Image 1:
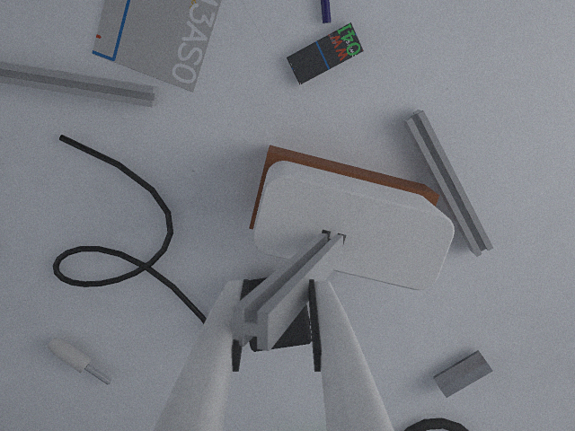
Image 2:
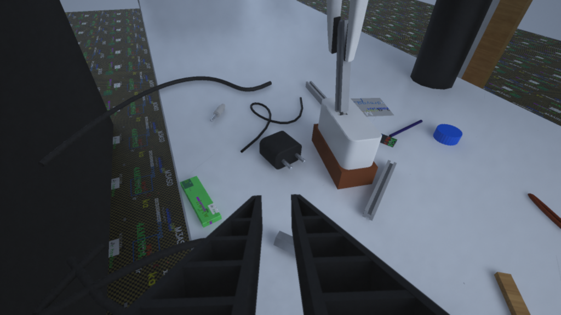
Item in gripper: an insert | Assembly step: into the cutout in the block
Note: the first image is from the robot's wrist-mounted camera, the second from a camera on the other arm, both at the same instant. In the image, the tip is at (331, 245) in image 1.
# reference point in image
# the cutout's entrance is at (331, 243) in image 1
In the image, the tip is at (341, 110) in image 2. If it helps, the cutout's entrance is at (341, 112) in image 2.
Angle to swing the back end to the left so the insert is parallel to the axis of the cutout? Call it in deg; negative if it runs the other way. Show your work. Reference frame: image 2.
Tip at (341, 110)
50 mm back along its center line: (343, 61)
If it were straight, that would be at (351, 65)
The difference has a component of 8.3 px to the left
At about 1.04 px/mm, that's 8.3 / 1.04 = 8.0 mm
Its back end leans asin(8.0 / 50) = 9° that way, so its tip points to the right
=> -9
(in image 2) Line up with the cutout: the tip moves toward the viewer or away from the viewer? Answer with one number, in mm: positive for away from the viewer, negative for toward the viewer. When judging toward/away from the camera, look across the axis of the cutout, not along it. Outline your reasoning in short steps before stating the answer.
Image 2: tip at (341, 110), cutout at (341, 112)
Image 1: tip at (331, 245), cutout at (331, 243)
Let g be the gap along the axis, d the offset away from image 2's camera, and s the offset to the right in image 2
s ≈ -0.1 mm
In image 2 it looks 1.8 mm out along the axis: 0.87 g + 0.5 d = 1.8
In image 1 it looks 0.8 mm out along the axis: 0.35 g - 0.8 d - 0.48 s = 0.8
Solving: g = 2.1 mm, d = 0.0 mm
=> 0.0
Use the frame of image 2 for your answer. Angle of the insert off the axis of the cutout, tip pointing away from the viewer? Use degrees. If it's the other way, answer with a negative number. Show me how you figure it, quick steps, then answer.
If it were straight, the insert would be seen about 60° from end-on
It's seen about 78° from end-on
Its back end leans 78 - 60 = 18° away from the viewer, so its tip points toward the viewer
=> -18
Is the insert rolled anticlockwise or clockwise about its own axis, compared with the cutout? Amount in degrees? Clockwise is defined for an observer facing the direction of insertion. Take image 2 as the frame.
Anticlockwise, 14°
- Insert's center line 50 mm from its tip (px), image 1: (295, 282)
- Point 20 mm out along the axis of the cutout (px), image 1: (335, 261)
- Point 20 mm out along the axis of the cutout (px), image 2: (344, 95)
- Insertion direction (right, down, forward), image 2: [-0.04, 0.76, 0.65]
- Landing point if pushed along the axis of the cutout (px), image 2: (341, 112)
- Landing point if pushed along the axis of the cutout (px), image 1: (331, 243)
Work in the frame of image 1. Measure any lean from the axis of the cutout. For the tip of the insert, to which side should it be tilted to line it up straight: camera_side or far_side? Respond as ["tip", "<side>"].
["tip", "camera_side"]
